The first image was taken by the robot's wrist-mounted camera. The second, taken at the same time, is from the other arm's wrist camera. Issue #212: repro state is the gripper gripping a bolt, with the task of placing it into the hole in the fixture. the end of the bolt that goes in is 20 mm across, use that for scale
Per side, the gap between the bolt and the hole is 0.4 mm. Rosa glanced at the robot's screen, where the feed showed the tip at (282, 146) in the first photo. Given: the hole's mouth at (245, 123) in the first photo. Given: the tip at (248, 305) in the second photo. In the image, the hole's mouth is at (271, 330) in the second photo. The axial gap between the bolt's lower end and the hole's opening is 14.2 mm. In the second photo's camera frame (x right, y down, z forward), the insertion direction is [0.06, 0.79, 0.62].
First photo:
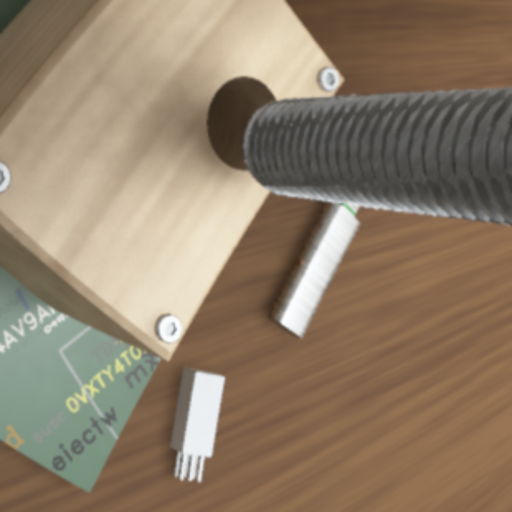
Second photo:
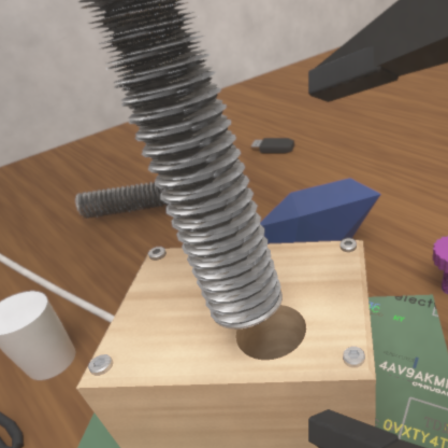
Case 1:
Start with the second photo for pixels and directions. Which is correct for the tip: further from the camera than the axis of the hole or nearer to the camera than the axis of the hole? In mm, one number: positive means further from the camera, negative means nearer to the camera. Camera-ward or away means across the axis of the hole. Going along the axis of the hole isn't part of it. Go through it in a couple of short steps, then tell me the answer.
The second photo: tip at (248, 305), hole at (271, 330)
The first photo: tip at (282, 146), hole at (245, 123)
Let g be the gap along the axis, d the offset away from the second photo's camera, and s the offset to the right in the second photo
s ≈ -4.6 mm
In the second photo it looks 7.9 mm out along the axis: 0.66 g + 0.75 d + 0.02 s = 7.9
In the first photo it looks 7.8 mm out along the axis: 0.57 g - 0.74 d + 0.36 s = 7.8
Solving: g = 14.2 mm, d = -1.8 mm
Final answer: -1.8

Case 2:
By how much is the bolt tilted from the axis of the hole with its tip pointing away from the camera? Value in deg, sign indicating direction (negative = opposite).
-9

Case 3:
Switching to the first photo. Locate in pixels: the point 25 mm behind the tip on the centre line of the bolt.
(343, 149)

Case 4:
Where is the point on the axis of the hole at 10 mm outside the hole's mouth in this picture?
(271, 122)

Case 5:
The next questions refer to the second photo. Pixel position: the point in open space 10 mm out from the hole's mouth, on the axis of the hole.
(266, 307)

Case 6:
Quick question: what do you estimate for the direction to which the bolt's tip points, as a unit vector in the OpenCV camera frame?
[0.19, 0.84, 0.50]

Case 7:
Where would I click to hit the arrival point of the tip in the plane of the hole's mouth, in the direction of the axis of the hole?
(257, 339)

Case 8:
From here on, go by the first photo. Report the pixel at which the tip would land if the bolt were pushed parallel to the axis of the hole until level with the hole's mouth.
(244, 145)

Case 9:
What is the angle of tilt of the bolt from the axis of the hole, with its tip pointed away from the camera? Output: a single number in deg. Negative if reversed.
10

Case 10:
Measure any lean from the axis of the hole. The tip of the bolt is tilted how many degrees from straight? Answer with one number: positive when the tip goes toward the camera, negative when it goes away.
-10°
